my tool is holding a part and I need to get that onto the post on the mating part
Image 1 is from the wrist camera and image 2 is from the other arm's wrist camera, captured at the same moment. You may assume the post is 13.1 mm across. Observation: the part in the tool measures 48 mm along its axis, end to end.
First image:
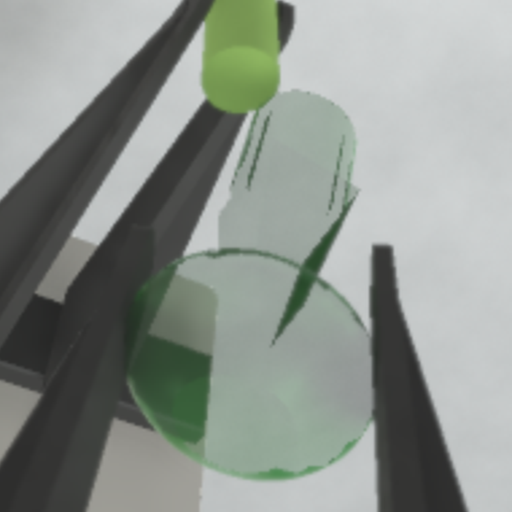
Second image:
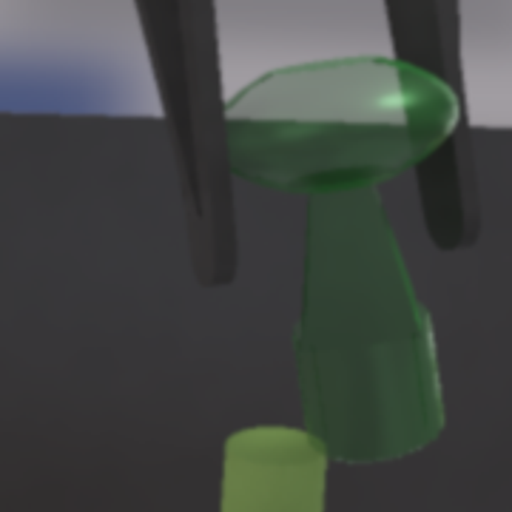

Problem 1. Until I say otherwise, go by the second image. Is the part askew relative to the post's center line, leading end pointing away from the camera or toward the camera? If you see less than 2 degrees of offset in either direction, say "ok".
away
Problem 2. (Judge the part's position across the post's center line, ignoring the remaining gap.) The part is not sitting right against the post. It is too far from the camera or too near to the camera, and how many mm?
Too near to the camera, by 2.3 mm.
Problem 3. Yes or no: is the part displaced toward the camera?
Yes
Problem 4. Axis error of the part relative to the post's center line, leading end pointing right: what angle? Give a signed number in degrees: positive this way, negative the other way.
+12
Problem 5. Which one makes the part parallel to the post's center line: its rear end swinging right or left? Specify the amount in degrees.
right, 12 degrees
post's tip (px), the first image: (240,80)
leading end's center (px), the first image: (303,135)
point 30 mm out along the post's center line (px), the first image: (239,229)
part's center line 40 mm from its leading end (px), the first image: (249,363)
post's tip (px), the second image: (276,445)
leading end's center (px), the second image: (376,428)
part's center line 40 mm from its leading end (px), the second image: (332,123)
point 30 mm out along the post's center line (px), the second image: (292,215)
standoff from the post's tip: 3.9 mm
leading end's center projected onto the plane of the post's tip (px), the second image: (374,459)
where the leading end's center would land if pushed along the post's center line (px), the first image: (301,118)
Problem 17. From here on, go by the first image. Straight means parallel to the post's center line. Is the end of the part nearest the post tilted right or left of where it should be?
right
